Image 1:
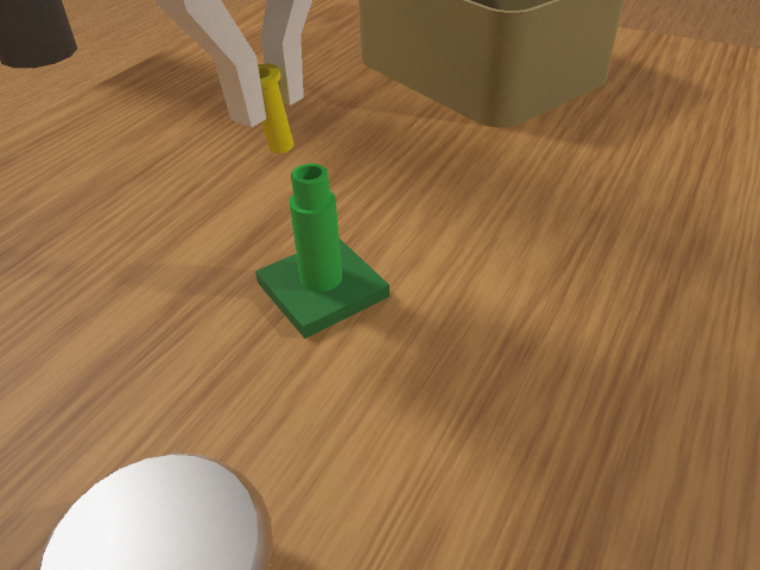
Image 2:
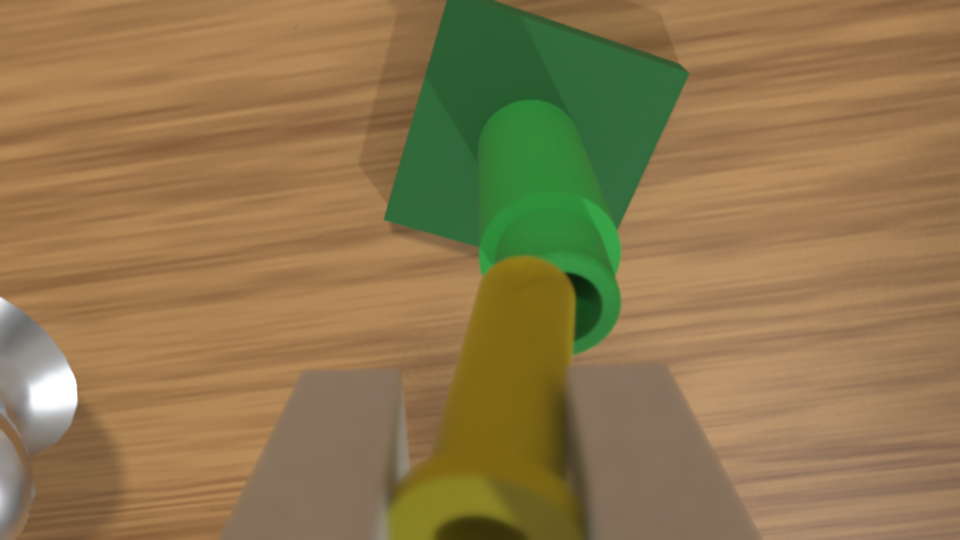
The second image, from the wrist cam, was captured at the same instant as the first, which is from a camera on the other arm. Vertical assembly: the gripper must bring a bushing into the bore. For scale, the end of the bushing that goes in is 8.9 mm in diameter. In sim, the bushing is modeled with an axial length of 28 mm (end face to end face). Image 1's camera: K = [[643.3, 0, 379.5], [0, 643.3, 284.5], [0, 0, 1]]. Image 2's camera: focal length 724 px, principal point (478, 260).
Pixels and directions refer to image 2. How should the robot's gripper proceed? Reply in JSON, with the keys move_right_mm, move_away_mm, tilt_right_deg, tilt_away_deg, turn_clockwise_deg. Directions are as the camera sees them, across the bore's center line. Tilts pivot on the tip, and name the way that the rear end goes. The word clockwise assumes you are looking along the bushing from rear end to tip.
{"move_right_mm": 3.2, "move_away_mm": 8.4, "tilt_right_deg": 8, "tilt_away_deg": 2, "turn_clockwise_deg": 0}
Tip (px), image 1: (281, 145)
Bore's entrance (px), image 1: (309, 172)
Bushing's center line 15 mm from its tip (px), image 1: (271, 109)
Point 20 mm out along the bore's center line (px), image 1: (303, 122)
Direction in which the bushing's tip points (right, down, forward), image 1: [0.12, 0.66, 0.75]
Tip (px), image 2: (525, 299)
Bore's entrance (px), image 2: (559, 308)
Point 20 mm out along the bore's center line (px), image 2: (584, 434)
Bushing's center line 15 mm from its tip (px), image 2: (508, 404)
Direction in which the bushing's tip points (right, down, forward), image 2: [0.14, -0.47, 0.87]
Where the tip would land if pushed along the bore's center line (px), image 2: (519, 246)
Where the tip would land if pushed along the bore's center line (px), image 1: (285, 171)
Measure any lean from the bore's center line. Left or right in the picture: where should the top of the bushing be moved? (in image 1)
Right
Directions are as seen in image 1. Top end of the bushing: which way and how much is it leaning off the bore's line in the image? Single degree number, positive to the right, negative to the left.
-6°
